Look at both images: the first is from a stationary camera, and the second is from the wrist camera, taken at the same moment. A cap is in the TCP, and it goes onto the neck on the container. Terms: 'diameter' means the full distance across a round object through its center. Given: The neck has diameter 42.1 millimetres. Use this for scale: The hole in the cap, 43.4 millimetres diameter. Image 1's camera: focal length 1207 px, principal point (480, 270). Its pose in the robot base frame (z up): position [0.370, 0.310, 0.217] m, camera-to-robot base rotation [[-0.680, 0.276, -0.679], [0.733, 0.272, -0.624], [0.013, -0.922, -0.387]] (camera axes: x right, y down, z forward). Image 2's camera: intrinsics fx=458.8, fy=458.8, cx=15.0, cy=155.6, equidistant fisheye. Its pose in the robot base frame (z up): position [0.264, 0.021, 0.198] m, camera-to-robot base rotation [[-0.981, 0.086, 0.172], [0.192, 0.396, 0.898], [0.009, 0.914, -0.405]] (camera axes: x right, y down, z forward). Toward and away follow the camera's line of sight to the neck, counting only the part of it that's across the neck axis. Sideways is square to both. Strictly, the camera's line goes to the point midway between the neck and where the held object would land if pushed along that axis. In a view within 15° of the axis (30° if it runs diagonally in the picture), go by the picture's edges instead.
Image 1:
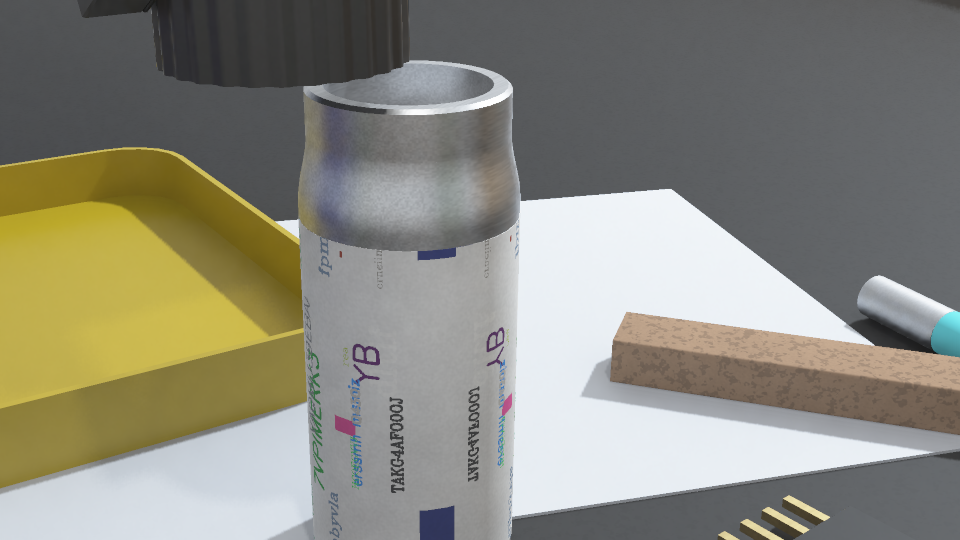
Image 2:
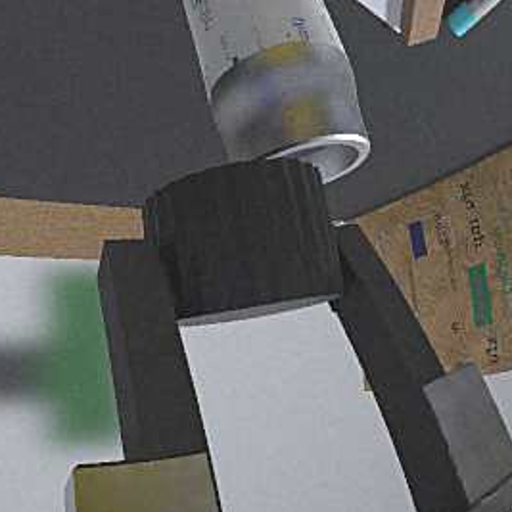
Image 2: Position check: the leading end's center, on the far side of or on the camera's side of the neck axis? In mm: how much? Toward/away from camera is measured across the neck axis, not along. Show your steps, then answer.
Image 2: leading end at (232, 197), neck at (303, 170)
Image 1: leading end at (285, 59), neck at (408, 83)
Let g be the gap along the axis, d the offset away from image 2's camera, and s the offset to the right in image 2
s ≈ -20.7 mm
In image 2 it looks 2.0 mm out along the axis: 0.96 g + 0.29 d + 0.02 s = 2.0
In image 1 it looks -23.1 mm across the axis (right is positive): 0.92 d + 0.4 s = -23.1
Solving: g = 7.4 mm, d = -16.1 mm
=> 16.1 mm to the camera's side
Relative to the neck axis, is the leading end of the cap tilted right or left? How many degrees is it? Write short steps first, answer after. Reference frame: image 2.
Leading end at (232, 197)
20 mm back along its center line: (244, 276)
If it were straight, that would be at (243, 276)
The difference has a component of 1.1 px right
At about 4.06 px/mm, that's 1.1 / 4.06 = 0.3 mm
Its tail end leans asin(0.3 / 20) = 1° that way, so its leading end points left
=> 1 degree left
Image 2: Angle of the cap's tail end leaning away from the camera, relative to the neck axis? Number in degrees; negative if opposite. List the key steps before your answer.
If it were straight, the cap would be seen about 74° from end-on
It's seen about 73° from end-on
Its tail end leans 74 - 73 = 1° towards the camera, so its leading end points away from the camera
=> -1
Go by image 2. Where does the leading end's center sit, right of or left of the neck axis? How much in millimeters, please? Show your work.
Leading end at (232, 197), neck at (303, 170)
Gap along the axis ≈ 7.6 mm
Pushed straight on, it lands at (227, 169)
Its miss has a component of 74.4 px left
Scale that way ≈ 3.59 px/mm
Offset = 74.4 / 3.59 = 20.7 mm
=> 20.7 mm left
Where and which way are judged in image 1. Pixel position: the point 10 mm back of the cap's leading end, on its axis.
(281, 5)
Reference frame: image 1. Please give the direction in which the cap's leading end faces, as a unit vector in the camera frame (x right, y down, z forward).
[0.00, 0.93, 0.37]
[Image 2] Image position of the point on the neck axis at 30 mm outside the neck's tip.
(323, 276)
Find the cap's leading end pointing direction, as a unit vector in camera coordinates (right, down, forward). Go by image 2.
[-0.01, -0.90, 0.43]
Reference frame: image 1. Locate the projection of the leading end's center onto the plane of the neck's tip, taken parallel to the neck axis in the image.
(287, 99)
